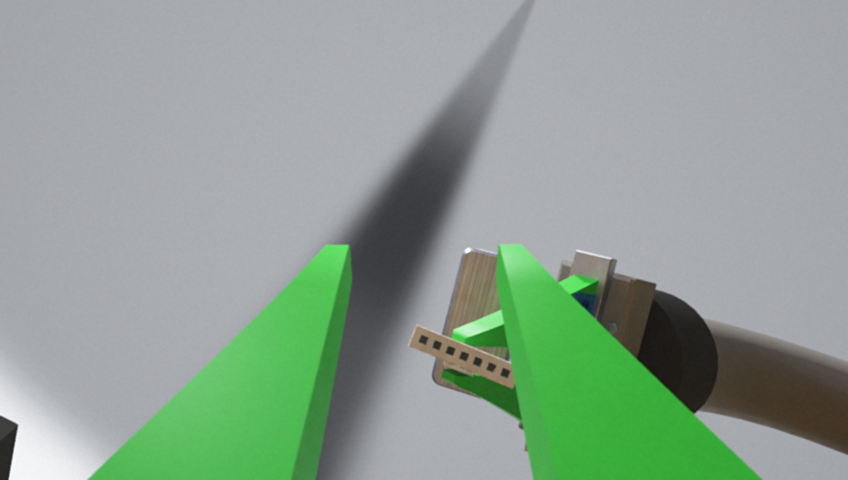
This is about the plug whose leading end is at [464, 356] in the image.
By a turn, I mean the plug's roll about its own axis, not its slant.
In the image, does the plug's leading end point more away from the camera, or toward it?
toward

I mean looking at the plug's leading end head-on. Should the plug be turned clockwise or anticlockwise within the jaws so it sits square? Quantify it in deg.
7° anticlockwise
